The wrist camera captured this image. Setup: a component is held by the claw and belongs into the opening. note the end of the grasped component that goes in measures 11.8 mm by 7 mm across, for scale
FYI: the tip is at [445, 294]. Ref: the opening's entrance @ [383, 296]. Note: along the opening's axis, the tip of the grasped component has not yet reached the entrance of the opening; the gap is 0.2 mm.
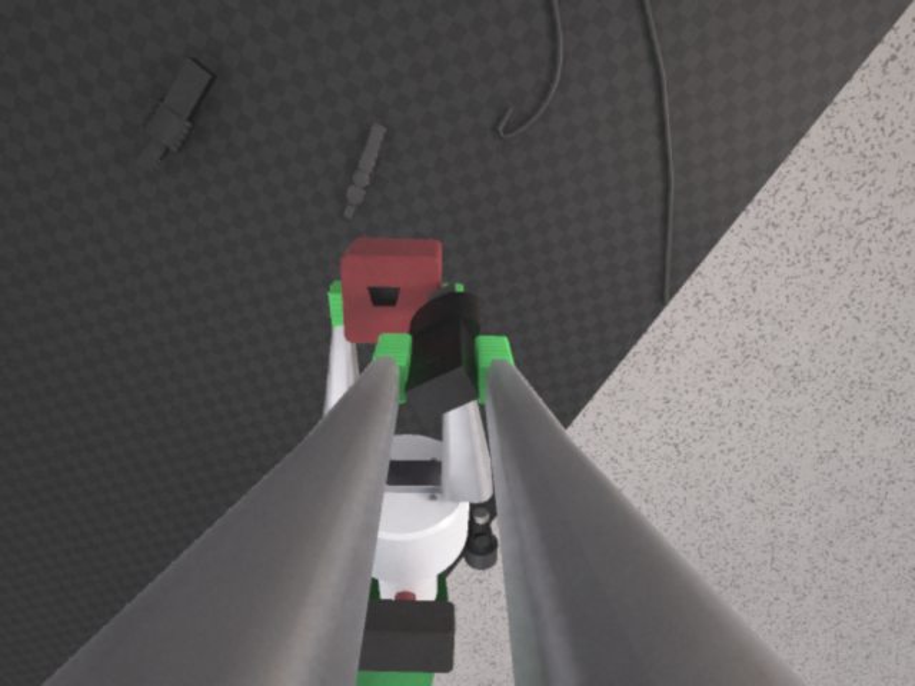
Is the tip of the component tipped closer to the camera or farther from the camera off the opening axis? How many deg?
1 degree closer
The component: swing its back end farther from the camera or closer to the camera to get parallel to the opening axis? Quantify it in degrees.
1 degree closer
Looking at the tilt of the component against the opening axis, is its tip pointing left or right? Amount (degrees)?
0 degrees
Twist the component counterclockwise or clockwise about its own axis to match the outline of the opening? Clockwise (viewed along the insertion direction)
clockwise
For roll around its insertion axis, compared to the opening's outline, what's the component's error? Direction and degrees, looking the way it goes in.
Counterclockwise 29°
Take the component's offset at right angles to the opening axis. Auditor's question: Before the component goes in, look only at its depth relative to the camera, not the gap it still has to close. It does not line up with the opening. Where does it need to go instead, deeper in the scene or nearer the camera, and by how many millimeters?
Deeper in the scene, 6 mm
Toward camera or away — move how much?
6 mm away from the camera.
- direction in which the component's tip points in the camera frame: [-0.01, -0.41, 0.91]
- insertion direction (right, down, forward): [-0.01, -0.40, 0.92]
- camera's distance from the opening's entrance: 21.5 cm
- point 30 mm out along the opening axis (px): [374, 323]
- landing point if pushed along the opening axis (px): [445, 294]
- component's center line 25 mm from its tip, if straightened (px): [444, 316]
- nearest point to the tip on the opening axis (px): [383, 296]
